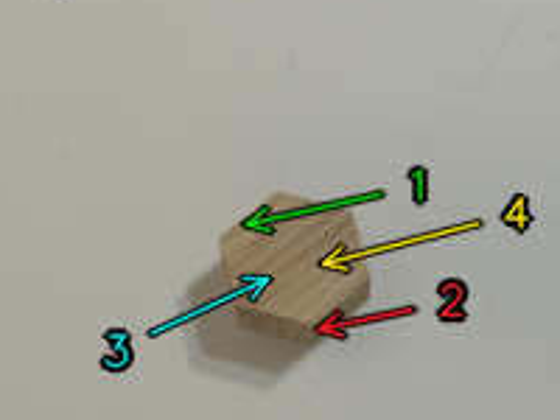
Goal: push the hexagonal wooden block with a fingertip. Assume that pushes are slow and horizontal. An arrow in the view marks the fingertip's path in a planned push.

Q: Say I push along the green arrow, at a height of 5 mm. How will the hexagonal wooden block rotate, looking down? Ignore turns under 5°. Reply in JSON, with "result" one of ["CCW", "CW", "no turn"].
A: {"result": "CCW"}
